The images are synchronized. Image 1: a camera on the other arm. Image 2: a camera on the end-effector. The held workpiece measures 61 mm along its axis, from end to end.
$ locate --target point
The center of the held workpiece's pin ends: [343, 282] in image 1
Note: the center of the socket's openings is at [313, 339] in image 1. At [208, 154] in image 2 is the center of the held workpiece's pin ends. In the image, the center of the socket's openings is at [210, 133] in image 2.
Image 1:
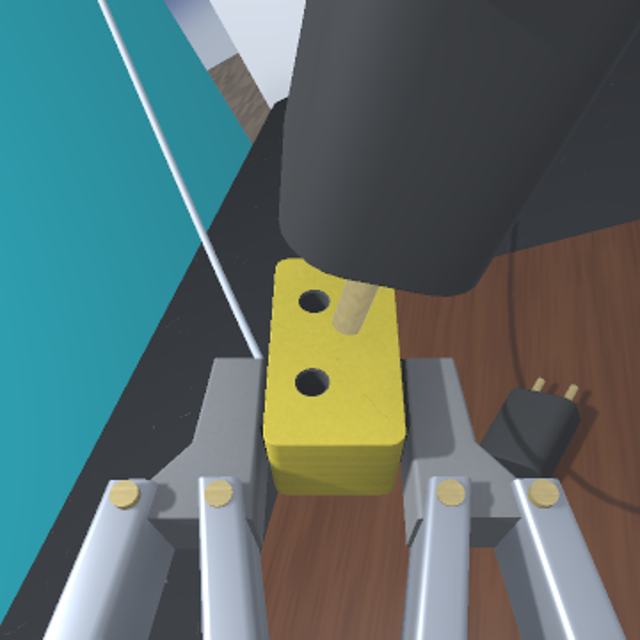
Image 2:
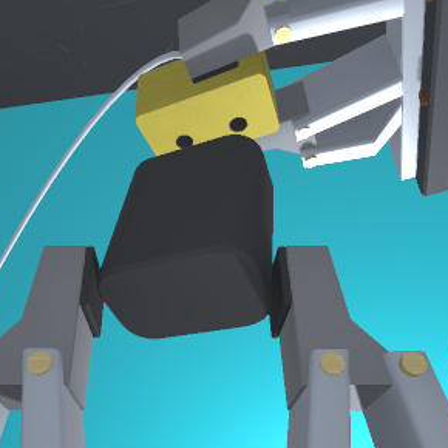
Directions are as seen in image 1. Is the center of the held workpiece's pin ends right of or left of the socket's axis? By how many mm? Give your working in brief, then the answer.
Tip at [343, 282], socket at [313, 339]
Gap along the axis ≈ 14.6 mm
Pushed straight in, it lands at [342, 342]
Its miss has a component of 28.9 px right
Scale that way ≈ 5.49 px/mm
Offset = 28.9 / 5.49 = 5.3 mm
Final answer: Right, 5.3 mm
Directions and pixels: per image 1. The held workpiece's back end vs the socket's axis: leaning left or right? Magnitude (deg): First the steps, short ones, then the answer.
Tip at [343, 282]
30 mm back along its center line: [415, 84]
If it were straight, that would be at [347, 80]
The difference has a component of 69.9 px right
At about 8.92 px/mm, that's 69.9 / 8.92 = 7.8 mm
Its back end leans asin(7.8 / 30) = 15° that way, so its tip points left
Final answer: Right, 15 degrees
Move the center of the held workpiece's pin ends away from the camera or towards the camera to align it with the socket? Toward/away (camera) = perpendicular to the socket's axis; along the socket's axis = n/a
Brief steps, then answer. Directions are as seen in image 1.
Image 1: tip at [343, 282], socket at [313, 339]
Image 2: tip at [208, 154], socket at [210, 133]
Let g be the gap along the axis, d the offset away from image 1's camera, and s the offset to the right in image 1
s ≈ 5.3 mm
In image 1 it looks 8.7 mm out along the axis: 0.64 g + 0.77 d - 0.03 s = 8.7
In image 2 it looks -1.0 mm across the axis (right is positive): -0.95 d - 0.31 s = -1.0
Solving: g = 14.7 mm, d = -0.7 mm
Final answer: Away
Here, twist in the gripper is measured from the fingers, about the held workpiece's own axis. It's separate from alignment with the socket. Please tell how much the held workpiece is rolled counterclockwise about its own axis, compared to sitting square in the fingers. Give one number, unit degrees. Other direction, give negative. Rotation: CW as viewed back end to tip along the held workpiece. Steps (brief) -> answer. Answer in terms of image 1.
Across its tip, its midline runs from [330, 280] to [356, 285]
Square in the fingers, that would run from [331, 276] to [355, 288]
So it's rolled about 22° counterclockwise
Final answer: +22
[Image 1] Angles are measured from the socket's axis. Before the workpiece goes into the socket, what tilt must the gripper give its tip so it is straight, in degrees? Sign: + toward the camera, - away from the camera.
-2°
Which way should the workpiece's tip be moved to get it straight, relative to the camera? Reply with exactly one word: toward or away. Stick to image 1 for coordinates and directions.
away
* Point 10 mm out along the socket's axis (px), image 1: [311, 300]
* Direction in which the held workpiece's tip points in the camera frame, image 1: [-0.26, 0.53, 0.80]
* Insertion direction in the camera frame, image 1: [0.00, 0.51, 0.86]
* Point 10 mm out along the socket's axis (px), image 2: [211, 155]
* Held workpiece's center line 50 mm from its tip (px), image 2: [188, 267]
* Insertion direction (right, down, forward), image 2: [-0.01, -0.89, 0.45]
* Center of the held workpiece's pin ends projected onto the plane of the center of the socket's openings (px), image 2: [207, 121]
